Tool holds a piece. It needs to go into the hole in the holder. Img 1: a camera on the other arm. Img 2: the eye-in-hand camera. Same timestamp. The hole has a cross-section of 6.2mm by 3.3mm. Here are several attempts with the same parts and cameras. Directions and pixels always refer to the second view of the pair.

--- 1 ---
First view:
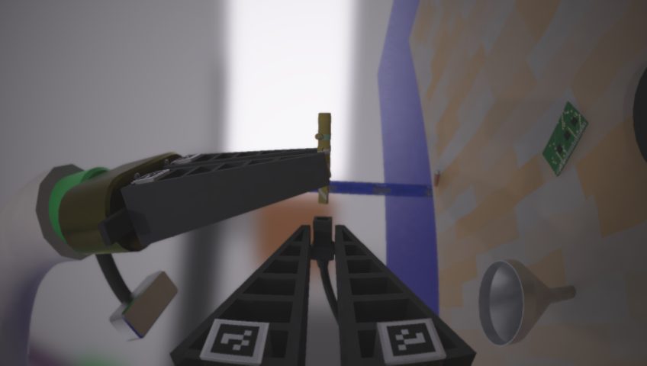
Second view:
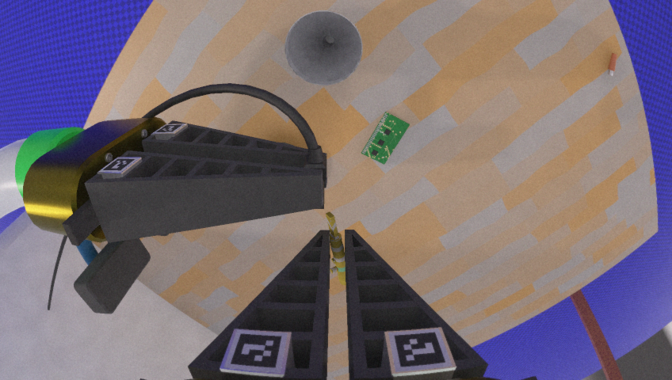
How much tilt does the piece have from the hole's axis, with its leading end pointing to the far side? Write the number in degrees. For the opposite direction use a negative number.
0.0
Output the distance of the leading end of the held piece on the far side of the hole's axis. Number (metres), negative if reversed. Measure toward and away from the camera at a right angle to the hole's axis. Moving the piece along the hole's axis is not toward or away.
-0.0004
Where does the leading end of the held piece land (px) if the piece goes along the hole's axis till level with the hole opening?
x=329, y=204

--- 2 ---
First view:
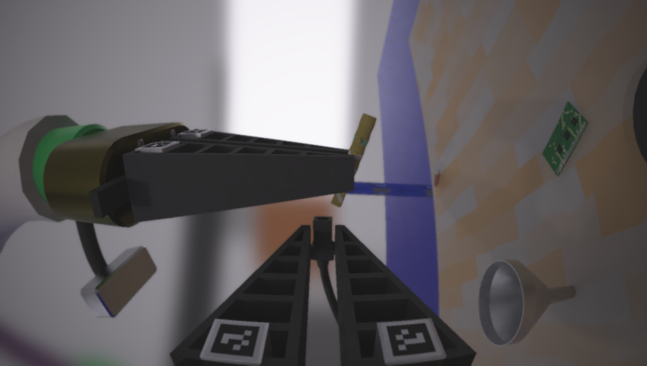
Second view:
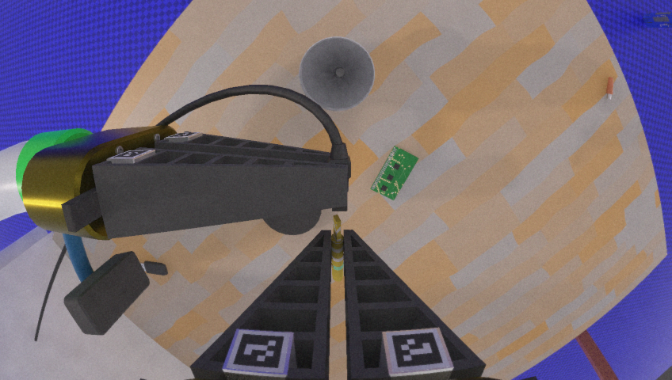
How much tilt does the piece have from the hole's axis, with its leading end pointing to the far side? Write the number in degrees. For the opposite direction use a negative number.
-19.4
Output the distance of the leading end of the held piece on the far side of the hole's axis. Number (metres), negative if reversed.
0.0069
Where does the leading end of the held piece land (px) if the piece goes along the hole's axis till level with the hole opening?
x=336, y=202

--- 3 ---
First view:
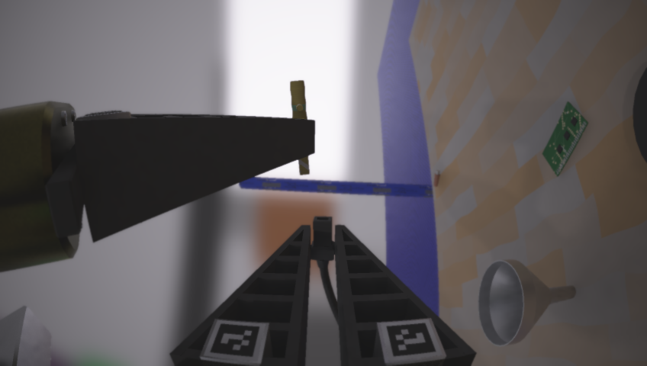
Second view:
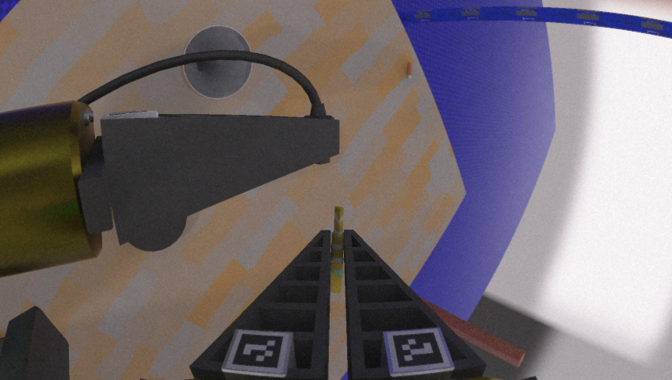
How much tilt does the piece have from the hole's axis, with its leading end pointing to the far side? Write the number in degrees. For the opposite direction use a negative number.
5.8
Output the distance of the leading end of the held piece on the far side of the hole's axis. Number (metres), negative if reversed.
-0.0037
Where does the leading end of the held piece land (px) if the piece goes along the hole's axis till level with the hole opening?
x=339, y=163

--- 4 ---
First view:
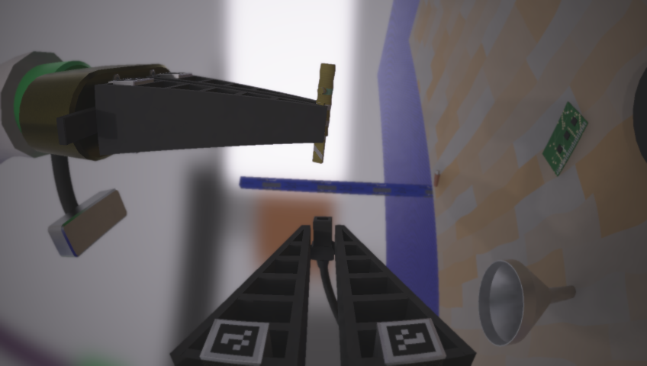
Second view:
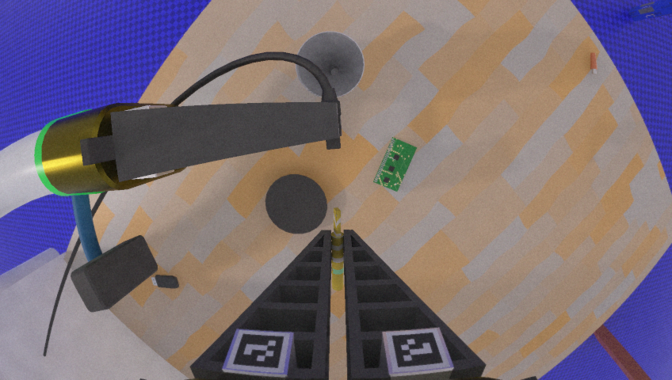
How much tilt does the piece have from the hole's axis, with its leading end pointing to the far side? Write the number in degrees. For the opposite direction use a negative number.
-6.9
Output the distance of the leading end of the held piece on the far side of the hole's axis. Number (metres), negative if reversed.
-0.0023
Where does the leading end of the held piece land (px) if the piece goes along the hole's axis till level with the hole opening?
x=331, y=148
